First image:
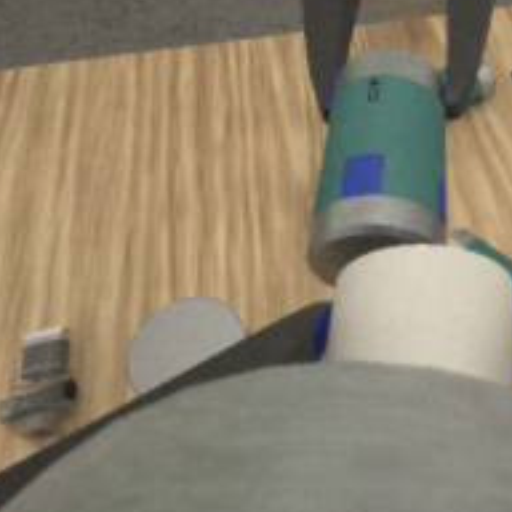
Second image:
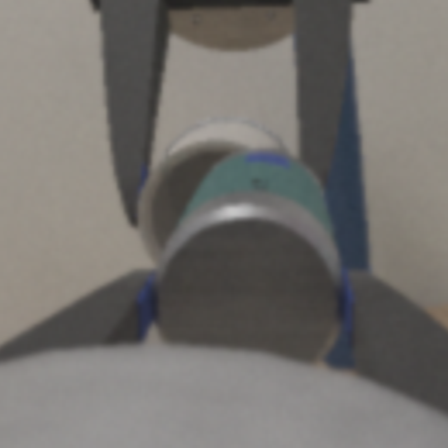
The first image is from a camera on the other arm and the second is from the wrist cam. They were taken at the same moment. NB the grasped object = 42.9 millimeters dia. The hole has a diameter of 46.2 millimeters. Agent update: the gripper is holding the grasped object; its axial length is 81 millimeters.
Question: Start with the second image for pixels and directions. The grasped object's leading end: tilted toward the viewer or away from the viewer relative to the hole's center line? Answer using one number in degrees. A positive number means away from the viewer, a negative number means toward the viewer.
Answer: +1
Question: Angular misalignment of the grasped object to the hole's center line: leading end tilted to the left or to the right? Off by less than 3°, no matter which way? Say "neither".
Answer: neither
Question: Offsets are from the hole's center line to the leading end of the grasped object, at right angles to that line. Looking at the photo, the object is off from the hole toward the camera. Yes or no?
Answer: Yes
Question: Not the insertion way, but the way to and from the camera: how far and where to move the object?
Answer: 8.6 mm farther from the camera
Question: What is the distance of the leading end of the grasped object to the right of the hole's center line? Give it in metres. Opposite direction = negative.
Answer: +0.0133
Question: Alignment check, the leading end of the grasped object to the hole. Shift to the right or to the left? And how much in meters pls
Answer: Left, 0.0133 m
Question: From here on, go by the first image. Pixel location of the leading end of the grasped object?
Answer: (376, 268)
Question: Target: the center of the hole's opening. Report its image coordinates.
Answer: (426, 293)
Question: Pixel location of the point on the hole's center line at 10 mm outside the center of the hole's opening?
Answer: (426, 265)
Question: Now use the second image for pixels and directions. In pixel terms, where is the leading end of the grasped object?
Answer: (261, 210)
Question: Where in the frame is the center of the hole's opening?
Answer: (217, 219)
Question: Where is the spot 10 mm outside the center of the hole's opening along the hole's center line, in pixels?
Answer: (214, 227)
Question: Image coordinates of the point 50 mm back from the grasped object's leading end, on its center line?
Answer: (254, 258)
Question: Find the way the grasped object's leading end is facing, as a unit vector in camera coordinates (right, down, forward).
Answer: [0.01, -0.16, 0.99]
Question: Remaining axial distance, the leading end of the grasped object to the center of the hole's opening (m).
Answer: 0.0063 m
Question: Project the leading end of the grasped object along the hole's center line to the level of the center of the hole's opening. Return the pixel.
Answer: (261, 205)
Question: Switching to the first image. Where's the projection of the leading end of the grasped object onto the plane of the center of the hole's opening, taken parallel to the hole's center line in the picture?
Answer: (374, 287)
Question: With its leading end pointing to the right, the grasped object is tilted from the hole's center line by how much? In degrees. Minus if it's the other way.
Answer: +1
